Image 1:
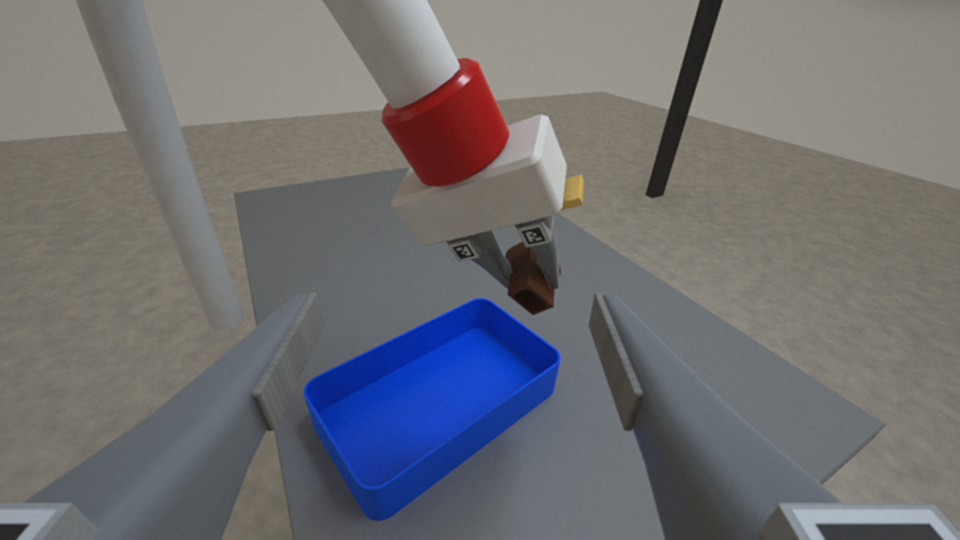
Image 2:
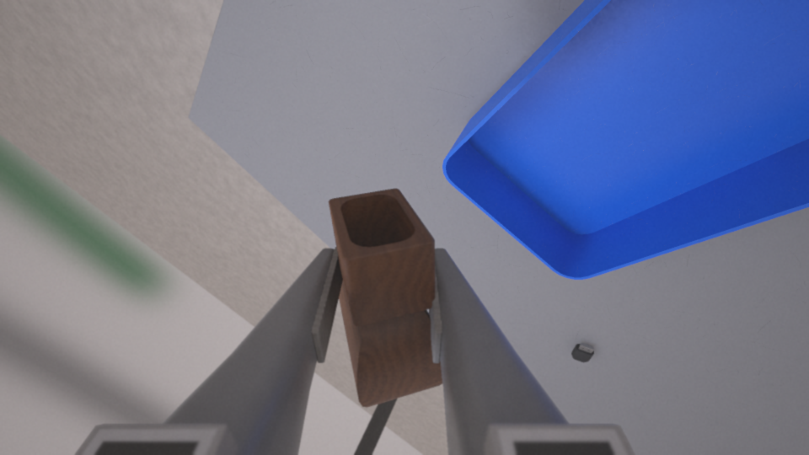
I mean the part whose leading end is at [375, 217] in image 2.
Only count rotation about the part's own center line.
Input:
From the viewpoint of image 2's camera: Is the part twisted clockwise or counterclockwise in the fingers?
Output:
Counterclockwise
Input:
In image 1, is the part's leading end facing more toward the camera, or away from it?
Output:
Toward
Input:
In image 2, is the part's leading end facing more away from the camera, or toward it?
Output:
Toward
